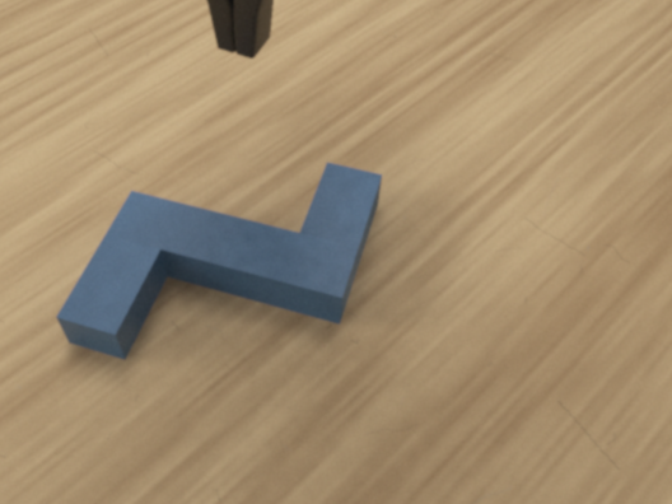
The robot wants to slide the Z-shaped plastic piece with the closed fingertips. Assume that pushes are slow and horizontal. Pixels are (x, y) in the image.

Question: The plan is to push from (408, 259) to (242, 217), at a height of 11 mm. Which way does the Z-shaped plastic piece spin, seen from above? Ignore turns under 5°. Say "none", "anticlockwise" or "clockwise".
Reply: anticlockwise
